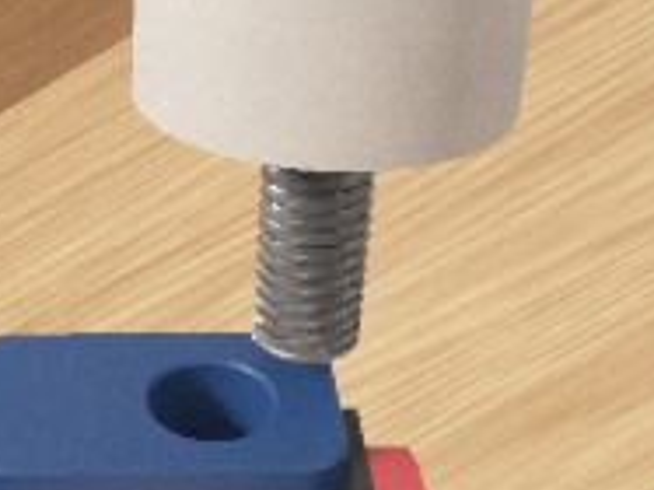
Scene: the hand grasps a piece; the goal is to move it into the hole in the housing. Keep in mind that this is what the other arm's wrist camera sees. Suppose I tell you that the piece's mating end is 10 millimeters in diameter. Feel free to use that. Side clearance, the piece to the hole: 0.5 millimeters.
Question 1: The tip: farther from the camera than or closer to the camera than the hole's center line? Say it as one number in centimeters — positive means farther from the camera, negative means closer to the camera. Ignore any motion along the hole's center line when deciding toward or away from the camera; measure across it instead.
+0.7
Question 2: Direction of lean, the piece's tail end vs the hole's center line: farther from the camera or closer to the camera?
Farther
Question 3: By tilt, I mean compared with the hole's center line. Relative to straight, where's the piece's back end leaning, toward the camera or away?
It's leaning away from the camera.
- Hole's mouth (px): (211, 398)
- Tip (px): (305, 338)
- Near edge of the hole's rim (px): (207, 438)
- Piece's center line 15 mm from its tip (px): (317, 187)
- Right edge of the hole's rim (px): (273, 403)
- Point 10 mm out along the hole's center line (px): (216, 306)
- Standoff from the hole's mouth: 0.2 cm
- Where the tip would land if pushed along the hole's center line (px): (303, 357)
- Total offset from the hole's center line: 1.1 cm
